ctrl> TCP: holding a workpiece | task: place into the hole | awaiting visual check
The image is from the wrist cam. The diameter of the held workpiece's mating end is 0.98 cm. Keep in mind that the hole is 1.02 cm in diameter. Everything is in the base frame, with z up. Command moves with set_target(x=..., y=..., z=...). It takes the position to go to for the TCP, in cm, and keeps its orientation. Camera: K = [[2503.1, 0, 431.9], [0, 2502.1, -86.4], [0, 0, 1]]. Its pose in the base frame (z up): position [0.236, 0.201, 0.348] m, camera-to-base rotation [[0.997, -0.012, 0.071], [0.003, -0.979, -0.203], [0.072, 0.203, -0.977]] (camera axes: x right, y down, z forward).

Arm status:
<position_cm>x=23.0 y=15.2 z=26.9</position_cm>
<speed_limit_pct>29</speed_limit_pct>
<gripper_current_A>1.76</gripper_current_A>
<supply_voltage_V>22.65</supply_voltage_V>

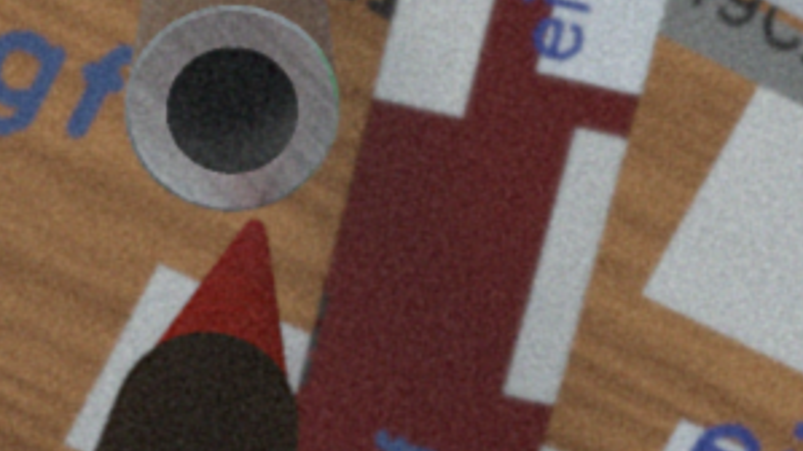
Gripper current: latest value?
1.76 A

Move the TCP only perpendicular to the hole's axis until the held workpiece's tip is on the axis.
set_target(x=22.8, y=16.2, z=26.9)

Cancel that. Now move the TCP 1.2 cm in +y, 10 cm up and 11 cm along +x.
set_target(x=34.0, y=16.4, z=36.9)
